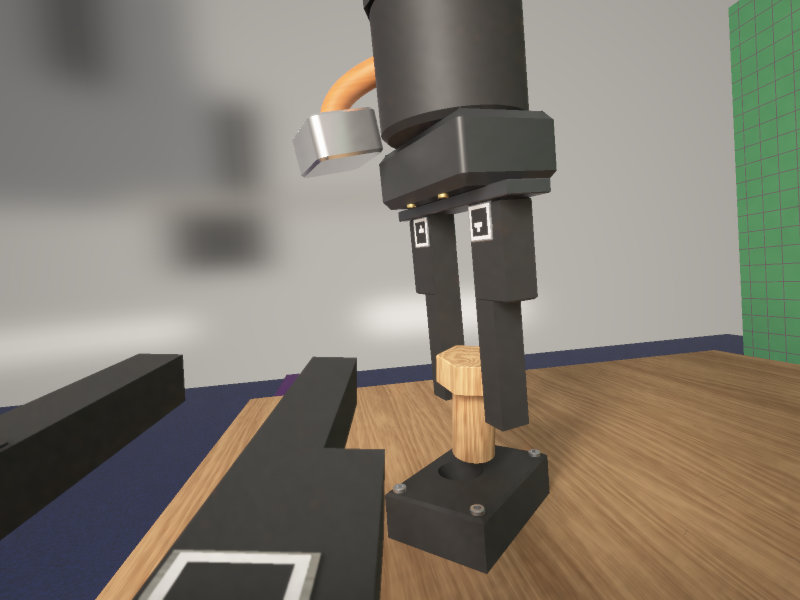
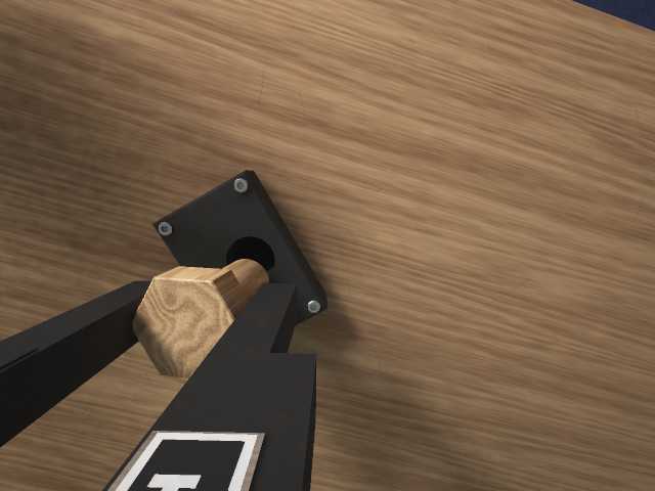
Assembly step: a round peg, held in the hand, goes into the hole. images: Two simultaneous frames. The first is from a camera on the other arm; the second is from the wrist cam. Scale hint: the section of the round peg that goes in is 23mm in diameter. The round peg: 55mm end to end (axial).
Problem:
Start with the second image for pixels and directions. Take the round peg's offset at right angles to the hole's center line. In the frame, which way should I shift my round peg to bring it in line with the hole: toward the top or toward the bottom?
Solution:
top

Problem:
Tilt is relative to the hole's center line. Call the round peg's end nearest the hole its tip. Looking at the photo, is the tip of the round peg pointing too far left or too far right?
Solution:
It's pointing too far right.

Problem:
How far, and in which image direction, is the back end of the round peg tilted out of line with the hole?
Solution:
10° to the left

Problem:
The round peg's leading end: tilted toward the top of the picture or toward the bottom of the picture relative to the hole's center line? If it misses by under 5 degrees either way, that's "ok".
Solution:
ok

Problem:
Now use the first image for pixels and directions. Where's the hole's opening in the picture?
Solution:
(460, 470)

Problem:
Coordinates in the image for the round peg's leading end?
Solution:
(473, 451)

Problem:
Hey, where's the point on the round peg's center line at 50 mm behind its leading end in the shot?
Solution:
(474, 365)

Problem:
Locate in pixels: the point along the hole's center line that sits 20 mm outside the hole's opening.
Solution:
(458, 434)

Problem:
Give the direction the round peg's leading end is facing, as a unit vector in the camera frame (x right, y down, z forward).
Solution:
[0.02, 0.98, 0.20]

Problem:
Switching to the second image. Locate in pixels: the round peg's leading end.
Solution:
(246, 281)

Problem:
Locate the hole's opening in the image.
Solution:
(250, 260)

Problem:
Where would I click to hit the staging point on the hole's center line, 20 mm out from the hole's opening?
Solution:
(242, 271)

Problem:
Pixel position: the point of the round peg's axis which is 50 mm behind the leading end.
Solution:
(193, 323)

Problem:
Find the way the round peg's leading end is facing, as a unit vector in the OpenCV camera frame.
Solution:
[0.13, -0.17, 0.98]

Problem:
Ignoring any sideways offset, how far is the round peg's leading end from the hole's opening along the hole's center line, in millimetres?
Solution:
9 mm

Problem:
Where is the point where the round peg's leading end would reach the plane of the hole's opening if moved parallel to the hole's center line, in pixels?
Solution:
(250, 276)

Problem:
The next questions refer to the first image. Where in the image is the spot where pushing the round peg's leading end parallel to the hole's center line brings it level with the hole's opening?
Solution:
(474, 467)

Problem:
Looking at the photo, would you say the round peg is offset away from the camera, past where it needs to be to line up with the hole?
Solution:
Yes

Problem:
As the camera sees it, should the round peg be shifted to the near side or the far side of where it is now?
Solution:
the near side
